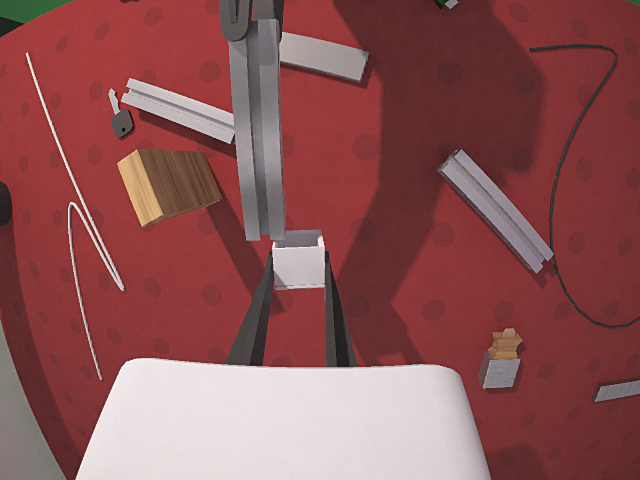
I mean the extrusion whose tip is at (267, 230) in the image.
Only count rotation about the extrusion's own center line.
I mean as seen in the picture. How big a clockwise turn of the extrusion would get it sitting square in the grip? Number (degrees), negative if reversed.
23
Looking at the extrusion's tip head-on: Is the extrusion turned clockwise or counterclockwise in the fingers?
Clockwise
